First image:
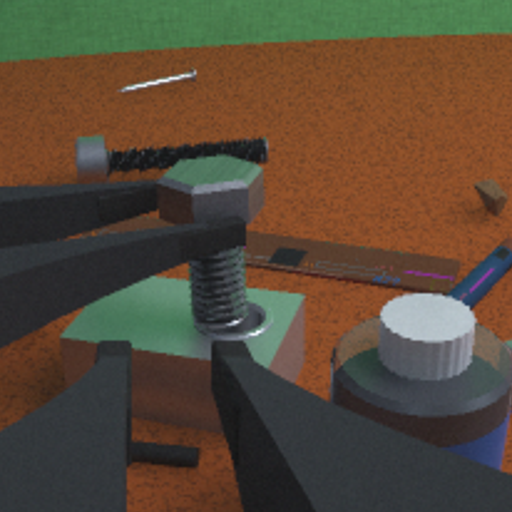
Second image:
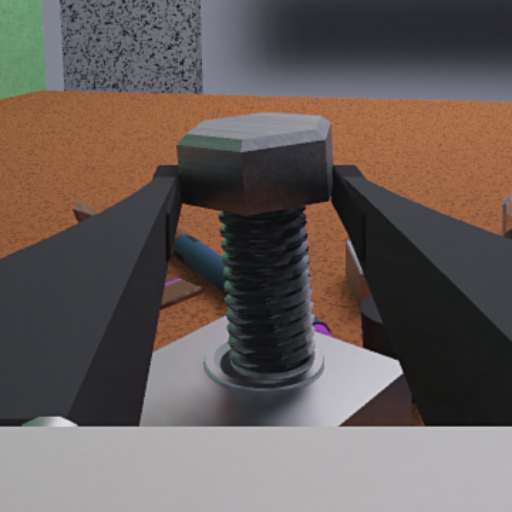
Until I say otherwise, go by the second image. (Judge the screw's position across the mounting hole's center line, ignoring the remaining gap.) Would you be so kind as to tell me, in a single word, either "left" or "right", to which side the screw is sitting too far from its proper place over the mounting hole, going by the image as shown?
right

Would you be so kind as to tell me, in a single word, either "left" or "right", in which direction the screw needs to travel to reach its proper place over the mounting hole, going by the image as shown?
left

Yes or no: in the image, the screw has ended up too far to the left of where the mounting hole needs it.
No

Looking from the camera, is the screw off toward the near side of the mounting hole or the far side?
Near side

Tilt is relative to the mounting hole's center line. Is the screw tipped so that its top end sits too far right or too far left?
left
